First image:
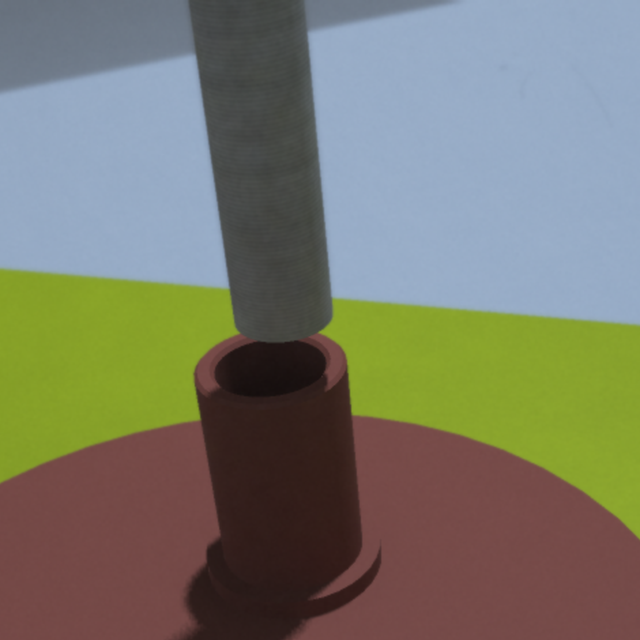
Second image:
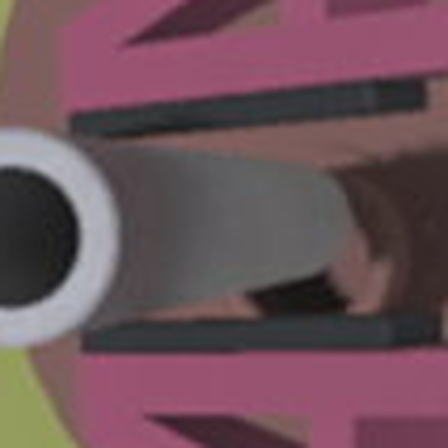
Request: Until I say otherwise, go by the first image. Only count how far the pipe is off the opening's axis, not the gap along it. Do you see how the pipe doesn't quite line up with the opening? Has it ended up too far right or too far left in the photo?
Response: It's ended up too far right.
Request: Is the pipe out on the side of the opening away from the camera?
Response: No
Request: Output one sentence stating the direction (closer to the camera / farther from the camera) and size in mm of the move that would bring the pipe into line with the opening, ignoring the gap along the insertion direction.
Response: Move it 3 mm farther from the camera.
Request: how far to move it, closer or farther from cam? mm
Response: farther, 3 mm
